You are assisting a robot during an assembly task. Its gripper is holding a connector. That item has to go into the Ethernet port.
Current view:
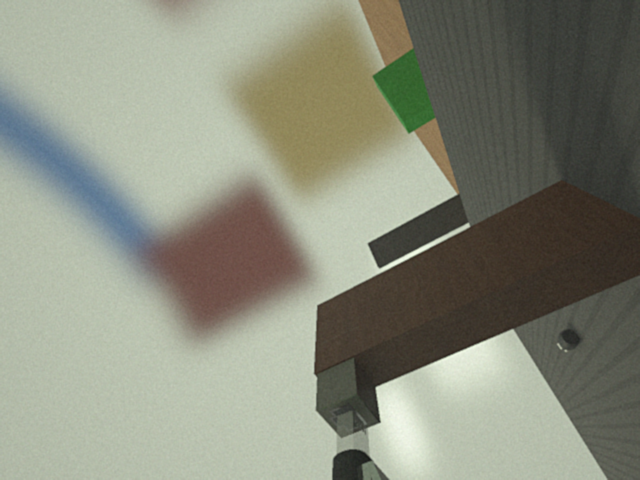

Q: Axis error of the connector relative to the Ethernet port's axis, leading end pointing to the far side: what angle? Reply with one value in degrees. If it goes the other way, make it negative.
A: -1
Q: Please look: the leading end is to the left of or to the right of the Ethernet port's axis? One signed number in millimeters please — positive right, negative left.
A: 1.5
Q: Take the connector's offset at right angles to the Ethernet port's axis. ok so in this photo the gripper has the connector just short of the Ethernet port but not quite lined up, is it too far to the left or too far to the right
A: too far to the right
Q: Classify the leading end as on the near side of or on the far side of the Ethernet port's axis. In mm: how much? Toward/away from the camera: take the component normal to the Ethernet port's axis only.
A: 2.7 mm to the near side
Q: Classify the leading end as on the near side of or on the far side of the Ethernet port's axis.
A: Near side
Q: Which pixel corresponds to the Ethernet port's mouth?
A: (348, 417)
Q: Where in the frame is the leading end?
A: (352, 421)
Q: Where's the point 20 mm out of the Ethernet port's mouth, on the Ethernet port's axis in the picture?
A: (351, 469)
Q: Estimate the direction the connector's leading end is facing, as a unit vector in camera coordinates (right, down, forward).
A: [0.06, -0.45, 0.89]
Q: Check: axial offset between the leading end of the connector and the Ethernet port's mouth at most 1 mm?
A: No
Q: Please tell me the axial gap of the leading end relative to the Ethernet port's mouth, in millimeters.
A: 4.1
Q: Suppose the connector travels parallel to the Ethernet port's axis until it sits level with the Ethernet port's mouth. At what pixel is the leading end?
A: (352, 412)
